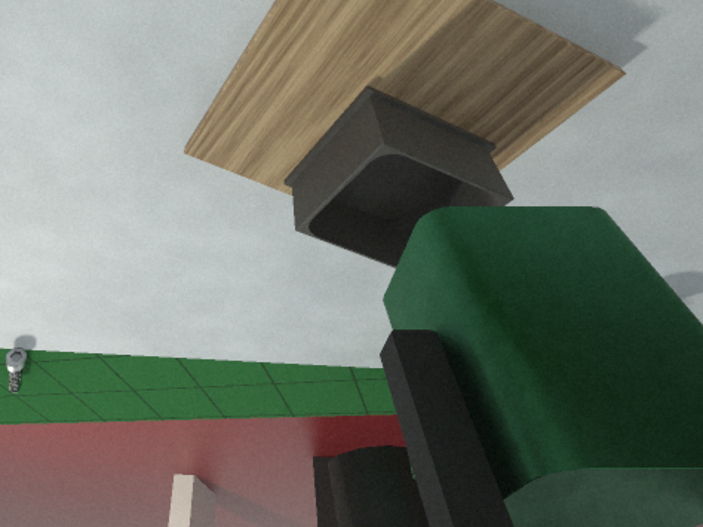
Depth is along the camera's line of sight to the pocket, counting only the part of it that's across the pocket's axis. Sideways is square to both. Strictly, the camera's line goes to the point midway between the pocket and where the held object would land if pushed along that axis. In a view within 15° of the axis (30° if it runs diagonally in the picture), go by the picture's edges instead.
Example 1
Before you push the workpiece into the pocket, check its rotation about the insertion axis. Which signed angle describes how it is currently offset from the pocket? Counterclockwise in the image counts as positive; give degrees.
+24°

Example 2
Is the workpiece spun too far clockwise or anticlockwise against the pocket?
anticlockwise

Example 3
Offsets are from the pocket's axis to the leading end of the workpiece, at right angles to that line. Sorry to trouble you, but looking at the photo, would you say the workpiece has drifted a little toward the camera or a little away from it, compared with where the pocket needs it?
toward

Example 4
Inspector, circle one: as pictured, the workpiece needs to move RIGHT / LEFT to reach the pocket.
Left

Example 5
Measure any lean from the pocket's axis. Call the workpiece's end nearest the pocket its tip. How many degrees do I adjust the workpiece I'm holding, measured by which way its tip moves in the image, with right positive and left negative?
5°

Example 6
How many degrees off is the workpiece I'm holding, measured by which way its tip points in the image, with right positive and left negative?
-5°
